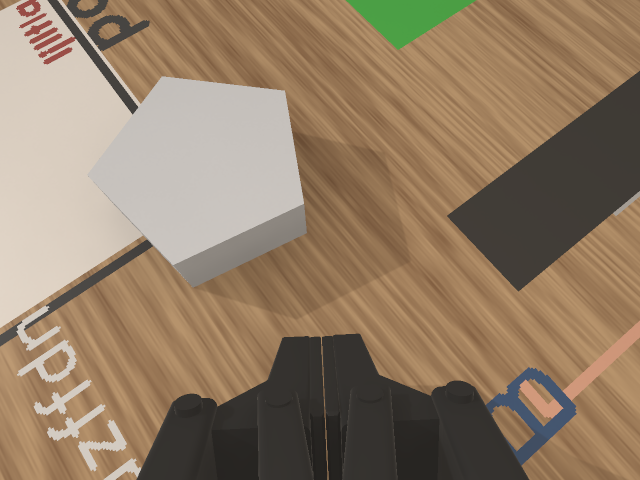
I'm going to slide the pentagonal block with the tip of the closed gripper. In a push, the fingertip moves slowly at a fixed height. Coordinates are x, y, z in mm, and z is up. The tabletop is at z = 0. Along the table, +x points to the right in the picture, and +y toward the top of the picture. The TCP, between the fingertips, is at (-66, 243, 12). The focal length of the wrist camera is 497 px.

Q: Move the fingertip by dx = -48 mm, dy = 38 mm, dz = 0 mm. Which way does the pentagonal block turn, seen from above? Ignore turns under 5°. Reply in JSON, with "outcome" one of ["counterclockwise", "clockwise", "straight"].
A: {"outcome": "clockwise"}
